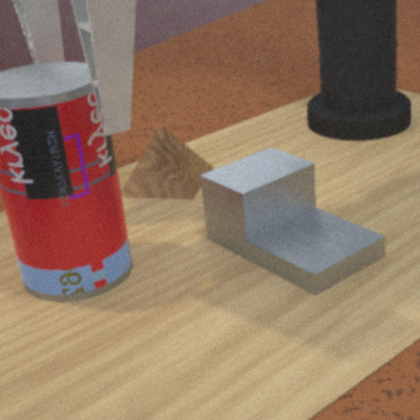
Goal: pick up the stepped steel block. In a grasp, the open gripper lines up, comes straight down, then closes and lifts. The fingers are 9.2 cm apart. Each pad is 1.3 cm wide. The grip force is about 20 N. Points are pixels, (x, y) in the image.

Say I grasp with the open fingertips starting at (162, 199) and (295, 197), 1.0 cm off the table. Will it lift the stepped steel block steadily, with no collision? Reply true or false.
false
